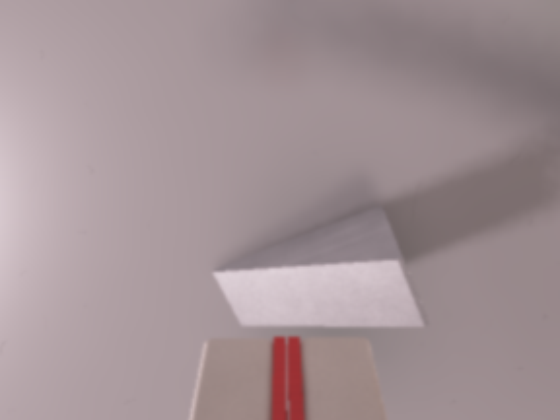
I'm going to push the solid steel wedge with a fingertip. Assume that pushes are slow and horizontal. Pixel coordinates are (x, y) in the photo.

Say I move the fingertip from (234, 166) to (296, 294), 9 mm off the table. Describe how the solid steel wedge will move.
It slides, and turns counterclockwise by about 45° (seen from above).

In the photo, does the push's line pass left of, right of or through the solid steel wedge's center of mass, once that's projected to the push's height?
Left of it
